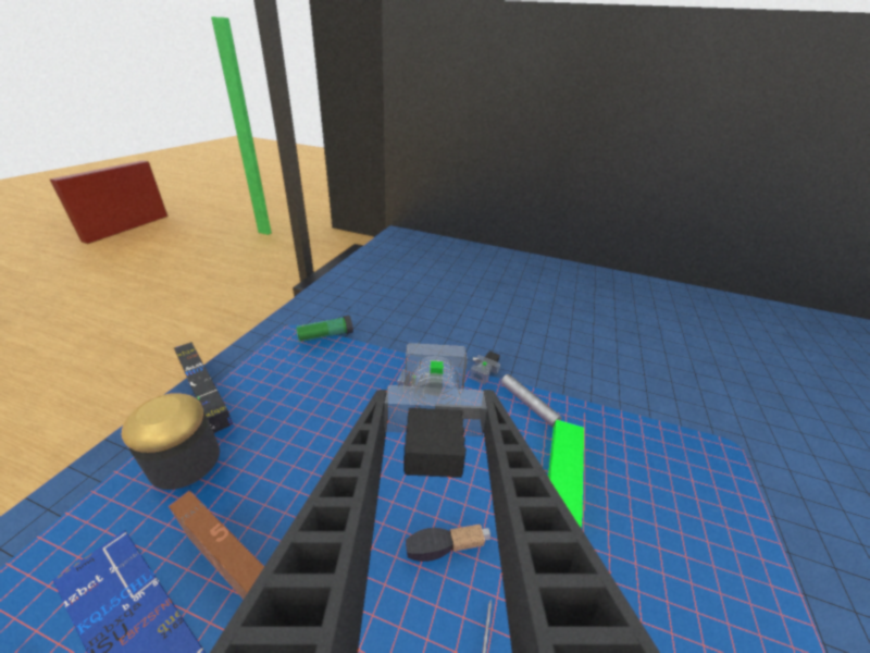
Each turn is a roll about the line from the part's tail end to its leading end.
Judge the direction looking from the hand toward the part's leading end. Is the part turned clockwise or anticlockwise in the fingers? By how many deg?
3.5° clockwise
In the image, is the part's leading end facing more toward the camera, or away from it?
Away
